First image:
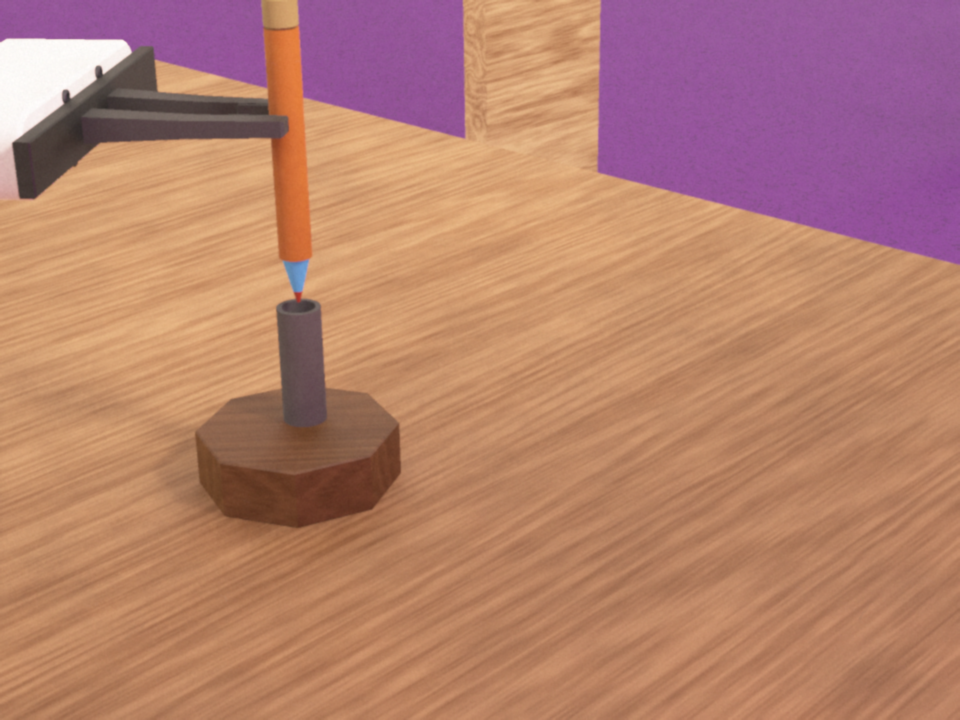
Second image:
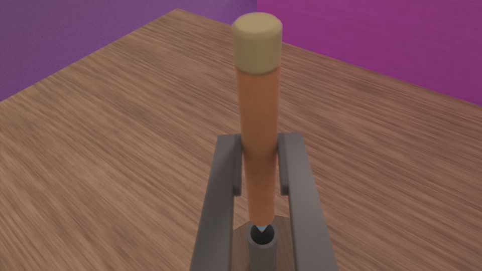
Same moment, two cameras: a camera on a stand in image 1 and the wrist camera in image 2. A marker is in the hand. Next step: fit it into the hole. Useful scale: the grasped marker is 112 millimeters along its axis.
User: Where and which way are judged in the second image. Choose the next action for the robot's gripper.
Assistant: It's lined up and straight, so push it straight in.
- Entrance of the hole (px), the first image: (298, 306)
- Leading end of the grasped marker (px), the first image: (298, 301)
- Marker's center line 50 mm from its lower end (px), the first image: (290, 170)
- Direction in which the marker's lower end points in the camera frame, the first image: [0.01, 0.91, 0.41]
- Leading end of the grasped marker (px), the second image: (261, 231)
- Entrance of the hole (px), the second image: (262, 232)
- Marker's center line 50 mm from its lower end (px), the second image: (260, 174)
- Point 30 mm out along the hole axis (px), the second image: (261, 203)
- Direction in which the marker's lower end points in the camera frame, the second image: [0.06, 0.68, 0.73]
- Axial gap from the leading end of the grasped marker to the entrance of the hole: 1.9 mm
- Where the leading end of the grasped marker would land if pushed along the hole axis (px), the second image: (261, 232)
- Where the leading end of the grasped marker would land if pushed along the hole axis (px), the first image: (298, 306)
